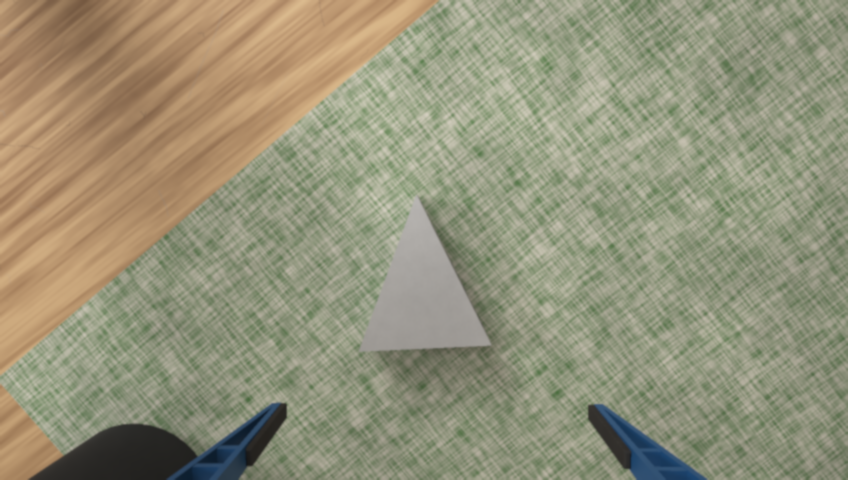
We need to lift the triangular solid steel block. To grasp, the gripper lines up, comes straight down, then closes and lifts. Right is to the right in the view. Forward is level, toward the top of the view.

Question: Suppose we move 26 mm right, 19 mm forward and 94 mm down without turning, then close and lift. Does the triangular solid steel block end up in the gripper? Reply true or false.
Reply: false

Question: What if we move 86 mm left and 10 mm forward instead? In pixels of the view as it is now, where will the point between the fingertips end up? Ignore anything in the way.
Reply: (158, 375)
